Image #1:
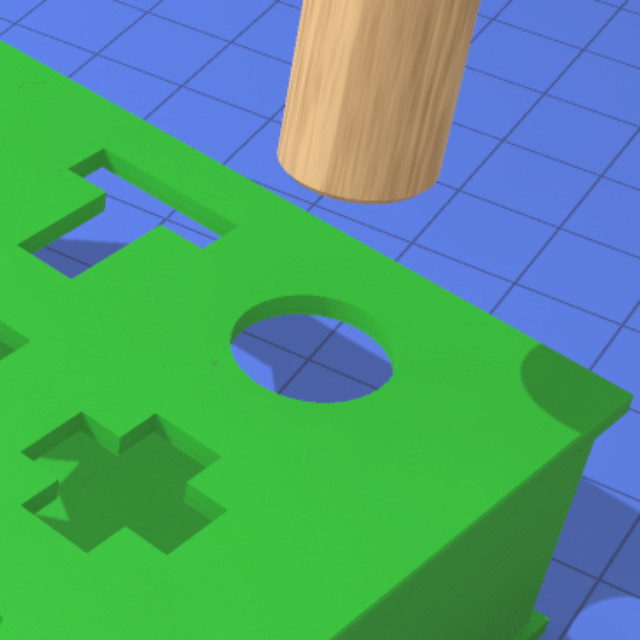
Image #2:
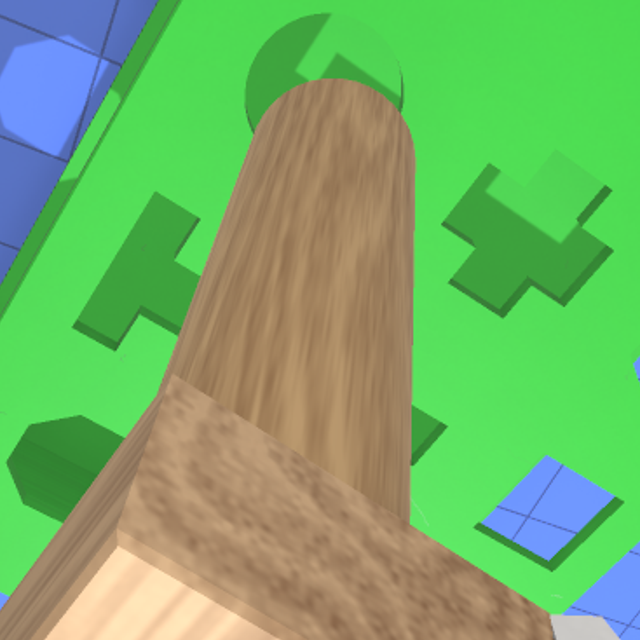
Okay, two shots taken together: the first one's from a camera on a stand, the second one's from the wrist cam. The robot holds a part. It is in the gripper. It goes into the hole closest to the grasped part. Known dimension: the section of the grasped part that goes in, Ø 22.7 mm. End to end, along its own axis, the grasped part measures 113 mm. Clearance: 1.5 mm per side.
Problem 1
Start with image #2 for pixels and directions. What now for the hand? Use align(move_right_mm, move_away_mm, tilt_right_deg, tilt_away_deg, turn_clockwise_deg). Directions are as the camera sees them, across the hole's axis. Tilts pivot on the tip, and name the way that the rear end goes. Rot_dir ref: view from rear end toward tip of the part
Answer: align(0.4, 1.0, 7, 1, 0)
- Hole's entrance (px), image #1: (313, 347)
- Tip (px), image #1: (356, 168)
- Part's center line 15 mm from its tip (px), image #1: (376, 68)
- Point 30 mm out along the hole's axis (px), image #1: (347, 183)
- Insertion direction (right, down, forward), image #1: [-0.01, 0.67, 0.75]
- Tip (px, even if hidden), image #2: (332, 161)
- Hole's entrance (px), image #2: (324, 98)
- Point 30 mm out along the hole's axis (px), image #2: (335, 162)
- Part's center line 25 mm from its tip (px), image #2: (319, 231)
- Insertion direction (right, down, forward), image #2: [-0.01, -0.60, 0.80]
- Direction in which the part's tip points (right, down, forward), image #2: [0.11, -0.59, 0.80]
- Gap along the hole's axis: 32 mm
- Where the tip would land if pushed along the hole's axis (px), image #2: (320, 92)
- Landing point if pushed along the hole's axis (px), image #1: (320, 345)
